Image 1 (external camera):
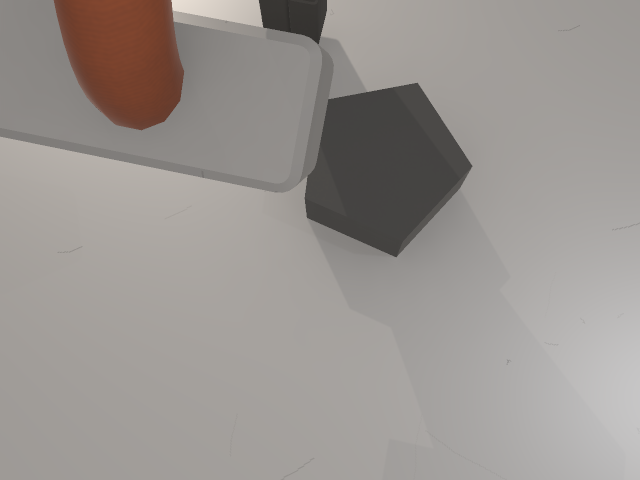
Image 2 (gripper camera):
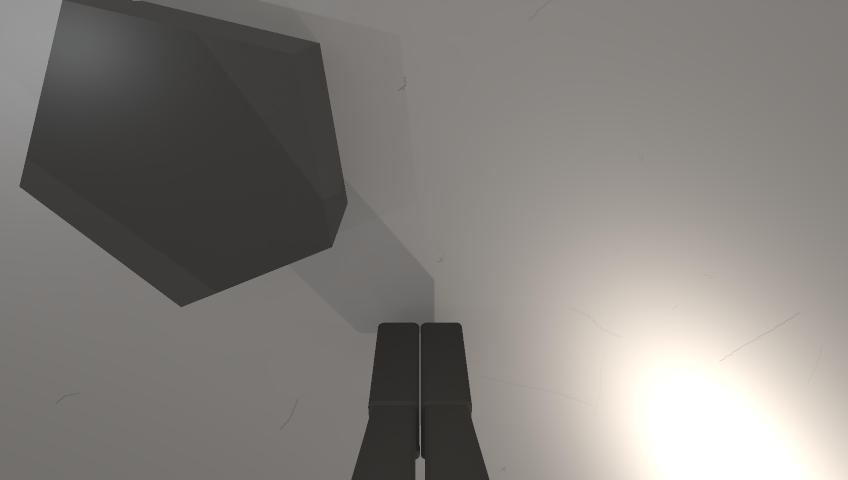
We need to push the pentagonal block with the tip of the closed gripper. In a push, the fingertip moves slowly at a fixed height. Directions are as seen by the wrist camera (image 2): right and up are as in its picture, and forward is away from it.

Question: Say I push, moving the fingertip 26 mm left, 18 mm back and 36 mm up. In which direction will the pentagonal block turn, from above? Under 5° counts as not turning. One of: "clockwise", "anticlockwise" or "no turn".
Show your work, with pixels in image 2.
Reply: The push goes from (420, 348) to (276, 172).
In image 2, it goes mostly up.
The center of mass is at (206, 153). Projected to the push's height, it's at (215, 147).
The push's line passes right of the center of mass.
Pushing up, right of the center of mass, turns it counterclockwise.
Answer: anticlockwise
